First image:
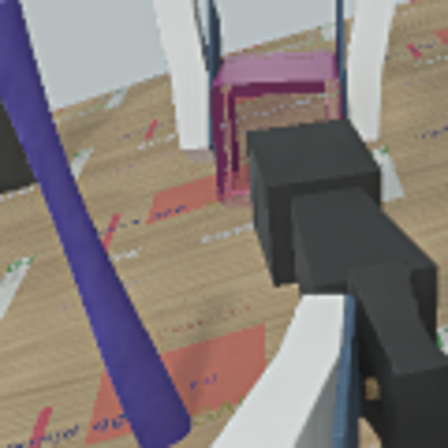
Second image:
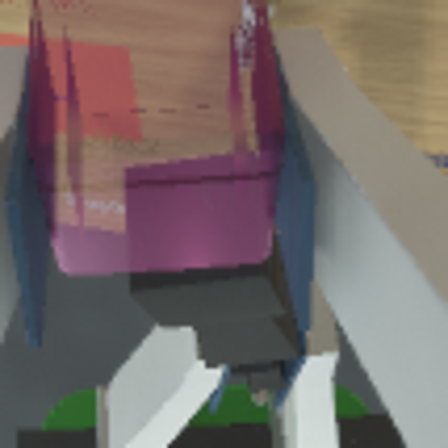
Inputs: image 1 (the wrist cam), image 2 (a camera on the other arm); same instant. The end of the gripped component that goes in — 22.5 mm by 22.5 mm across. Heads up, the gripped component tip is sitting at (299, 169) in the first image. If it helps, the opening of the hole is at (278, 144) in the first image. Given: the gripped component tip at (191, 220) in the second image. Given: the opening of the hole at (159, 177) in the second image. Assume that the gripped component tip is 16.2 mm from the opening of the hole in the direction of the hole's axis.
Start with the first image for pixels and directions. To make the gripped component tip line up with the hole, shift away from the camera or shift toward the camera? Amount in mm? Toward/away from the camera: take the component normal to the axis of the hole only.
toward, 0.3 mm
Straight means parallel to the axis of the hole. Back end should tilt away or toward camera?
toward
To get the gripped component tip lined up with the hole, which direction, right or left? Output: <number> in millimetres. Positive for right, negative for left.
-4.8
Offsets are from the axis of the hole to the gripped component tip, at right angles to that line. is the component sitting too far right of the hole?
yes
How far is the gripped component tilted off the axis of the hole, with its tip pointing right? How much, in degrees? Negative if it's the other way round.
-12
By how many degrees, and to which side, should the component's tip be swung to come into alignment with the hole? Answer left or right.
12 degrees, right
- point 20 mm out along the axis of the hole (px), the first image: (276, 173)
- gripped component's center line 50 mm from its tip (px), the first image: (358, 296)
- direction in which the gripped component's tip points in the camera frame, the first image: [-0.33, -0.52, 0.79]
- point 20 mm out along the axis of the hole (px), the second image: (163, 236)
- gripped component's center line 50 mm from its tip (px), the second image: (238, 293)
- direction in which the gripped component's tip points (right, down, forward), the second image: [-0.19, -0.50, -0.84]
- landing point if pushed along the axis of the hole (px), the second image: (190, 171)
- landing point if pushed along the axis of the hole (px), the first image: (299, 146)
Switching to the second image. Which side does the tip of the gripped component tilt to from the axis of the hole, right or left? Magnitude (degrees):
left, 11°
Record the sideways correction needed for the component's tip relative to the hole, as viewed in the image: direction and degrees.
Right, 11°
